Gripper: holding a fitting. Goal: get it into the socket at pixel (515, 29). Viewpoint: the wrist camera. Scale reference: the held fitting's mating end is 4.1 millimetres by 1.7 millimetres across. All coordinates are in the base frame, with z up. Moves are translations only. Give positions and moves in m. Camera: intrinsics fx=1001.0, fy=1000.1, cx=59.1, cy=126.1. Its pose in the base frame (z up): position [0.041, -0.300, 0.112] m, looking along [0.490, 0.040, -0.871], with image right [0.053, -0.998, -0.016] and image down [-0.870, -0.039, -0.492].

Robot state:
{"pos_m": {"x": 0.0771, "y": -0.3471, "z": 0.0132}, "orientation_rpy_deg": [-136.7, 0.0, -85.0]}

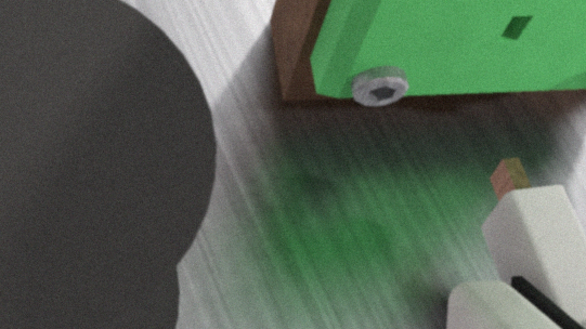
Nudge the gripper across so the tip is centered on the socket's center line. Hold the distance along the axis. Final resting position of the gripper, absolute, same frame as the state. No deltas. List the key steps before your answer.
Now at {"x": 0.0771, "y": -0.3471, "z": 0.0132}
Move by {"x": 0.0000, "y": -0.0002, "z": 0.0102}
x: 0.0771 + 0.0000 = 0.0771
y: -0.3471 - 0.0002 = -0.3473
z: 0.0132 + 0.0102 = 0.0234
Answer: {"x": 0.0771, "y": -0.3473, "z": 0.0234}
